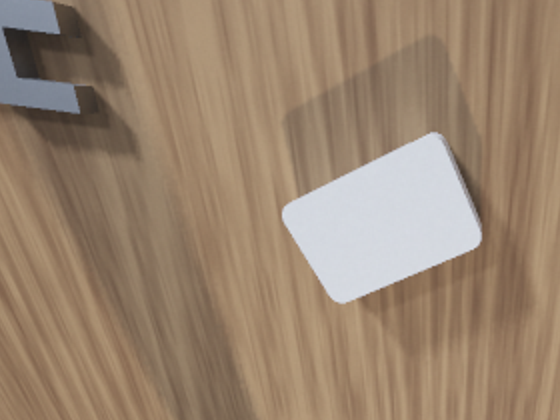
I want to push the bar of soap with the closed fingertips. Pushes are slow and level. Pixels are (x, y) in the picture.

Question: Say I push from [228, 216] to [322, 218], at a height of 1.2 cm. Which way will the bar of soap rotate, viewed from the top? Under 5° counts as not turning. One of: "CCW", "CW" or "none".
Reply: none
